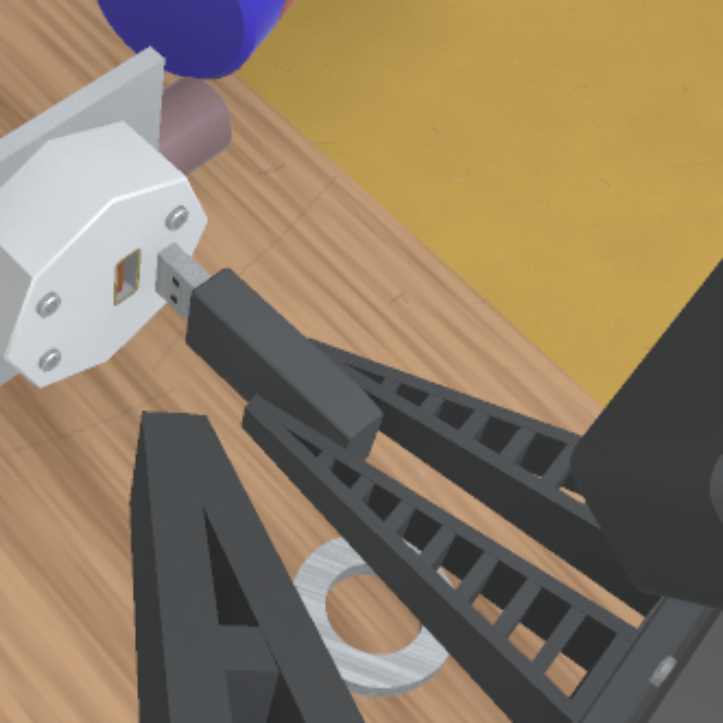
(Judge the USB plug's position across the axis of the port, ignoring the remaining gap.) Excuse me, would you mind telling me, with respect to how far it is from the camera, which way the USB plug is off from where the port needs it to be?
Too far from the camera
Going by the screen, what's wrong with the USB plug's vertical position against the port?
It's high
